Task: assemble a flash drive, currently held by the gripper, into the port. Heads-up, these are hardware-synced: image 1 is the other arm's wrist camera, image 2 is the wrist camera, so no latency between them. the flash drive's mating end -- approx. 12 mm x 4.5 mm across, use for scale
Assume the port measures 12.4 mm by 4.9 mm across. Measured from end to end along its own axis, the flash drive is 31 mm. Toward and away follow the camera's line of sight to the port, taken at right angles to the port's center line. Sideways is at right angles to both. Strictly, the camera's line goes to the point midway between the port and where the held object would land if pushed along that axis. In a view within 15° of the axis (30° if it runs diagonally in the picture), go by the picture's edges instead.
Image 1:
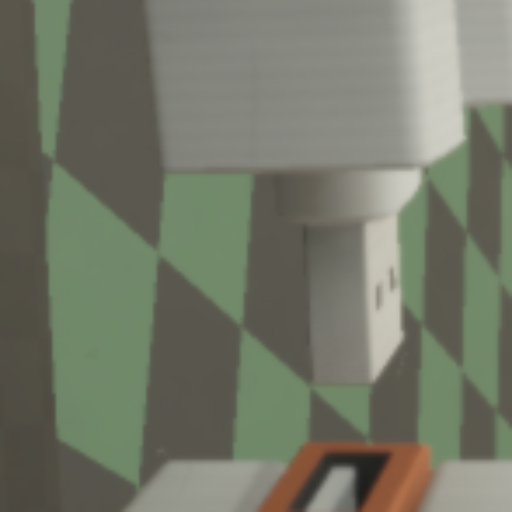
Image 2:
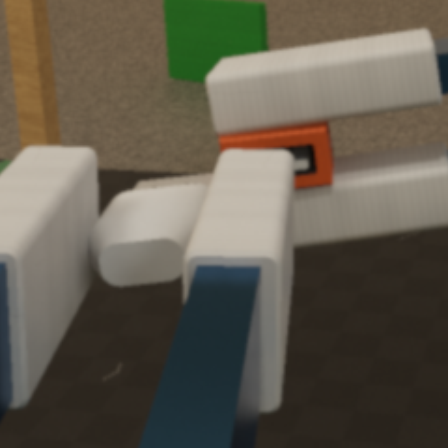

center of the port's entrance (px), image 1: [341, 480]
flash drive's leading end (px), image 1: [358, 362]
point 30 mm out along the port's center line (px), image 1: [322, 32]
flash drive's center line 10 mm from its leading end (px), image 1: [352, 229]
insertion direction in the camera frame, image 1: [0.00, 0.97, 0.23]
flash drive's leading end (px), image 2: [179, 191]
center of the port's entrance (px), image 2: [276, 163]
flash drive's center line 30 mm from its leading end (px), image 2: [143, 260]
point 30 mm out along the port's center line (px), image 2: [262, 223]
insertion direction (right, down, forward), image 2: [0.00, -0.16, 0.99]
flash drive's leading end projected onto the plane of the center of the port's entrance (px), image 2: [183, 184]
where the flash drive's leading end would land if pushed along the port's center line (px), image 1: [360, 414]

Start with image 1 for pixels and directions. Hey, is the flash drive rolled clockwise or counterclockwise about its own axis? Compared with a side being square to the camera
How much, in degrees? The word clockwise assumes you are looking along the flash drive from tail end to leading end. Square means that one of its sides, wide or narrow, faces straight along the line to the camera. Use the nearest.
clockwise, 12°

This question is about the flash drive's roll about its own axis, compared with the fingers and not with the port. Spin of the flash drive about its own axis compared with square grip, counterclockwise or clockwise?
counterclockwise

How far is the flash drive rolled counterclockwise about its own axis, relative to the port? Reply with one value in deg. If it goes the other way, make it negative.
0

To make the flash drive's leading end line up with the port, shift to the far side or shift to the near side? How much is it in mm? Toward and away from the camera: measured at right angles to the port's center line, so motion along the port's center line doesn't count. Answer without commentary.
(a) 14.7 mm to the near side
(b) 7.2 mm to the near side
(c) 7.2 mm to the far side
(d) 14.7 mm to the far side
a

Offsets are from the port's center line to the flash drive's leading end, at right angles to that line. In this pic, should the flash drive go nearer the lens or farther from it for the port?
Nearer

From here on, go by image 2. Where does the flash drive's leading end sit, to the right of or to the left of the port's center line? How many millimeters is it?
left, 12.2 mm

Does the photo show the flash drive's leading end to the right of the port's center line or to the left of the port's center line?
left
